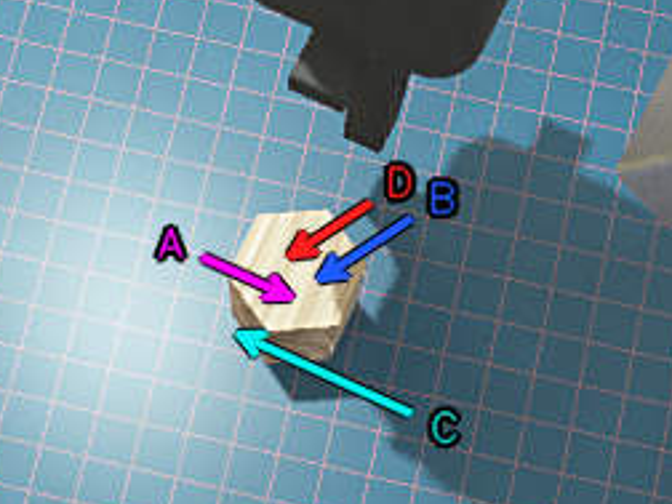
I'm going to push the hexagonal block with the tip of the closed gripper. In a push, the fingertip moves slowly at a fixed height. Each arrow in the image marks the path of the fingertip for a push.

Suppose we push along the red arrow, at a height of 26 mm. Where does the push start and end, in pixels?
From (368, 204) to (291, 255)

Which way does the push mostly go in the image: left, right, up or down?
left

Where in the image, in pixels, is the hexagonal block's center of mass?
(295, 290)

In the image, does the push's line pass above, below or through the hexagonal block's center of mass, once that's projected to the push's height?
Above it

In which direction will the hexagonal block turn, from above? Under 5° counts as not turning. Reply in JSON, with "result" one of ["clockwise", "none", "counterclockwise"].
{"result": "counterclockwise"}
